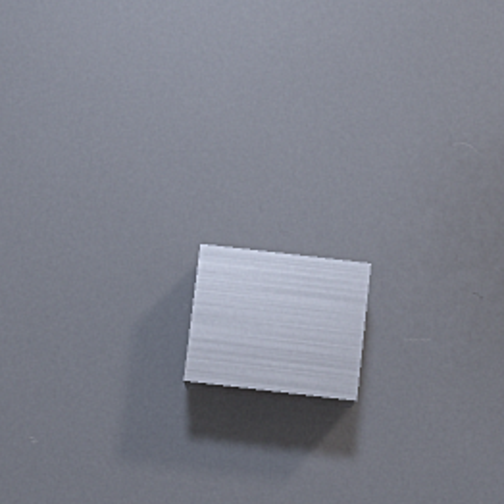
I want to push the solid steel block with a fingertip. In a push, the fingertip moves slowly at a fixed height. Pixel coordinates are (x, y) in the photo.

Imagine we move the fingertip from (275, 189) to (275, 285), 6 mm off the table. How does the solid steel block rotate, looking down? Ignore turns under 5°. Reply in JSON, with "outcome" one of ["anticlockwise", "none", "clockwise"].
{"outcome": "none"}
